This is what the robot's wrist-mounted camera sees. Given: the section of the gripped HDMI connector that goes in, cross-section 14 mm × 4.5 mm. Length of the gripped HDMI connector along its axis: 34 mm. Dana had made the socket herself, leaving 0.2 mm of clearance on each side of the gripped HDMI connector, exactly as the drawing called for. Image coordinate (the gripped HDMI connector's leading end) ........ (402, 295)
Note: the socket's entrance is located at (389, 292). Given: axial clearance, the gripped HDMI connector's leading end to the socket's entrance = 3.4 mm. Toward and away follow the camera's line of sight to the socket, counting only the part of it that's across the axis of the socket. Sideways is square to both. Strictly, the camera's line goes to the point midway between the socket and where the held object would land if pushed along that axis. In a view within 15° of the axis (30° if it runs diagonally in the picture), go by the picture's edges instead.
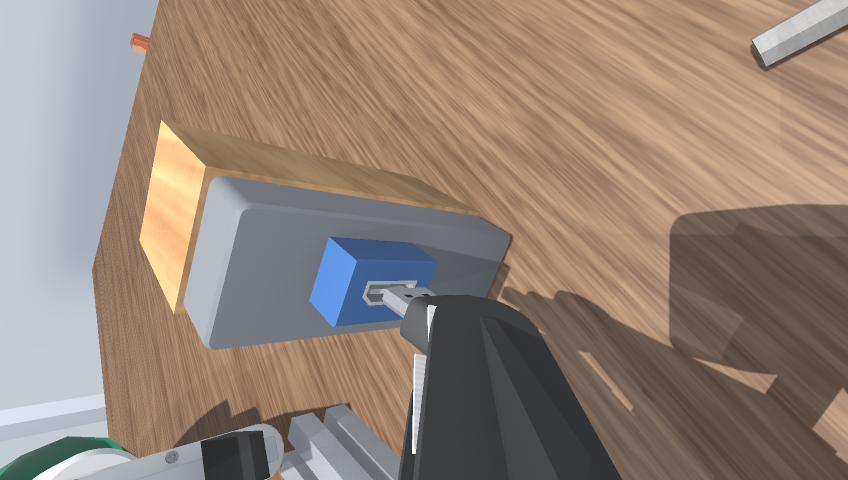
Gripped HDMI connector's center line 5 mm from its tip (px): (416, 305)
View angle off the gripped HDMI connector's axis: 53 degrees
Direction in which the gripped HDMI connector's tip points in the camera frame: [-0.69, -0.38, 0.62]
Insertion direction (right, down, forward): [-0.63, -0.42, 0.65]
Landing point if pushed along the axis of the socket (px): (394, 288)
